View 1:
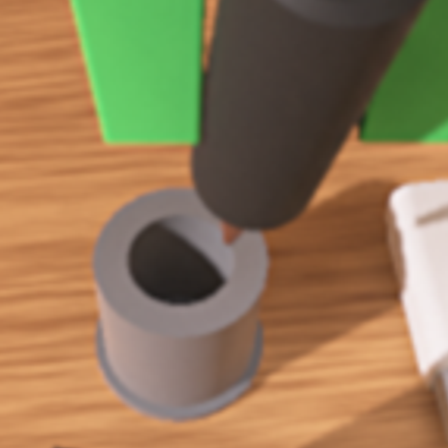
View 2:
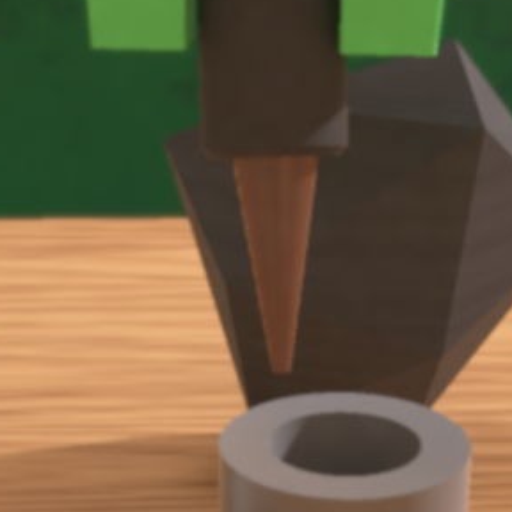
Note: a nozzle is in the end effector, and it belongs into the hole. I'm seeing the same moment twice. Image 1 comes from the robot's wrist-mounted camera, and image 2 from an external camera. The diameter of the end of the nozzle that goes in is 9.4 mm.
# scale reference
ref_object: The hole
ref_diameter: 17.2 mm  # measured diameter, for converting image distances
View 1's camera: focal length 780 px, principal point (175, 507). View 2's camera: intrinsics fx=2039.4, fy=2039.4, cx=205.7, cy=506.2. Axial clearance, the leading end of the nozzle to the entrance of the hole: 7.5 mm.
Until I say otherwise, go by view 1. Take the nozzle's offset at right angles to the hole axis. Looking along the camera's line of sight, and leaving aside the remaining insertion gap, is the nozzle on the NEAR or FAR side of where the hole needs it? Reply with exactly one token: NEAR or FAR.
NEAR
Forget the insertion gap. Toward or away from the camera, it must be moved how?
Away from the camera
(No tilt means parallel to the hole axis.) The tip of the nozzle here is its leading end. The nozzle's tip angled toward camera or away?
away
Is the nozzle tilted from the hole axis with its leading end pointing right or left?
left
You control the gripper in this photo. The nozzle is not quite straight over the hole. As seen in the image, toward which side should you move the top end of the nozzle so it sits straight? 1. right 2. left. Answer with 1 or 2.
2
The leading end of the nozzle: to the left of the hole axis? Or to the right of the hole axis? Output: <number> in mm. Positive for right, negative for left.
7.4
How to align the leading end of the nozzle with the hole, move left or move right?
left
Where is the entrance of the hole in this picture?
(180, 259)
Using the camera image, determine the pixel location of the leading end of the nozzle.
(228, 239)
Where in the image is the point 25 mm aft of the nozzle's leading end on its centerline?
(256, 163)
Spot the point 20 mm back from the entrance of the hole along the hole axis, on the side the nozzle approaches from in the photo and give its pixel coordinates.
(180, 168)
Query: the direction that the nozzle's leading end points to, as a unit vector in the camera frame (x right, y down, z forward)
[-0.06, 0.02, 1.00]
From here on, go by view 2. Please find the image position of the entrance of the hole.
(344, 443)
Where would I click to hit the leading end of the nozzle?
(281, 372)
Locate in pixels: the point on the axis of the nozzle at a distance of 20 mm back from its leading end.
(276, 190)
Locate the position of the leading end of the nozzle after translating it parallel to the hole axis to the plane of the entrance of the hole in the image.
(280, 433)
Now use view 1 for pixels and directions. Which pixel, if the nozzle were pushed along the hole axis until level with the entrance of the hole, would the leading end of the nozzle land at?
(225, 269)
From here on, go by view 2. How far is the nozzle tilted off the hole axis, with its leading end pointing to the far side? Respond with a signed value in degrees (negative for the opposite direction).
-17.6
